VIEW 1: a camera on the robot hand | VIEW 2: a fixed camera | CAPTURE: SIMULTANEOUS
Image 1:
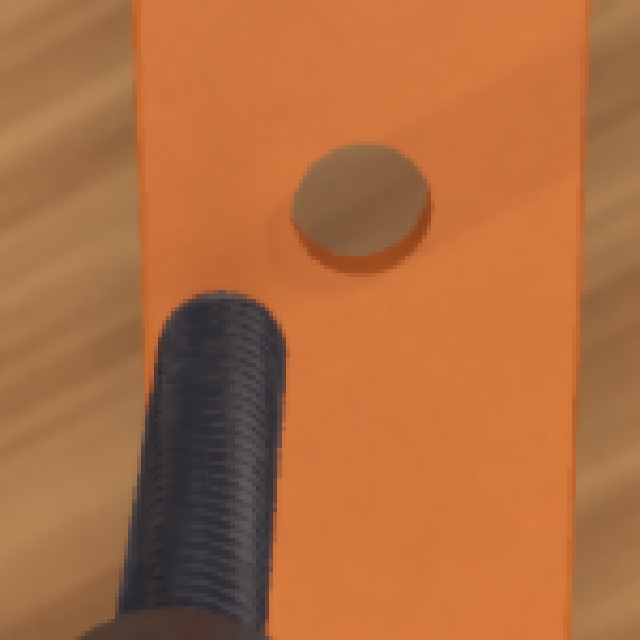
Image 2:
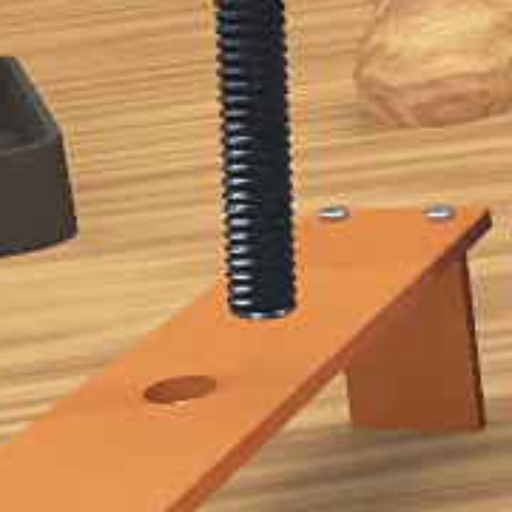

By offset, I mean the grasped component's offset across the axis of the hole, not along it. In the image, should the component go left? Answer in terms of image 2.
Yes
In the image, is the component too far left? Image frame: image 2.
No
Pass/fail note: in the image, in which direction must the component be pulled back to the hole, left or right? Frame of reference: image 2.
Left
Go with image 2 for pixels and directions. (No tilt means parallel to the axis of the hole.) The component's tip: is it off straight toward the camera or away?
Away, by 3°.
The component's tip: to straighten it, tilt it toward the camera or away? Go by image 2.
Toward, by 3°.
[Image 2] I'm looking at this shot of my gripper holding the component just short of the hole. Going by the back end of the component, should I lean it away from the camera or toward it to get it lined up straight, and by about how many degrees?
Away from the camera, 3°
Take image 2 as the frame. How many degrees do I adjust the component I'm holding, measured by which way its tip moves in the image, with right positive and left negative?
5°
